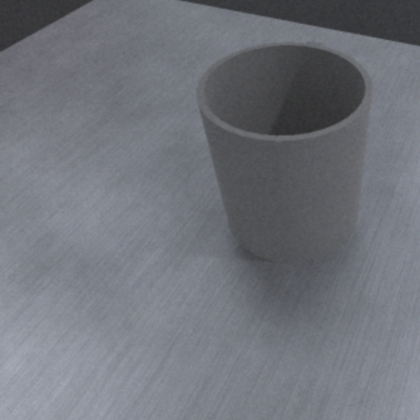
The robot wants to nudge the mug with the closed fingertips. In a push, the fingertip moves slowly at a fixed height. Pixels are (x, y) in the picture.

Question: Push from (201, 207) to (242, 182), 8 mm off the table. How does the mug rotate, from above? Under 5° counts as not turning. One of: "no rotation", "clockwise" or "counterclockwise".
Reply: clockwise

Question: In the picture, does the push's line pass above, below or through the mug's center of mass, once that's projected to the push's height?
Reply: Above it

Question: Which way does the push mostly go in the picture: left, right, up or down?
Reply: right
